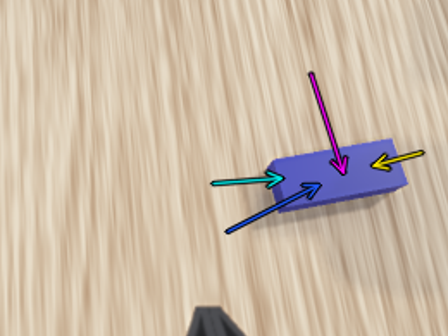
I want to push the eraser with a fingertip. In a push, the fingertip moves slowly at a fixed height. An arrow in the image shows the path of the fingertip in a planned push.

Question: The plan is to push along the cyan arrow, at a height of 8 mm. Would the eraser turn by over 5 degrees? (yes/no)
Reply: no
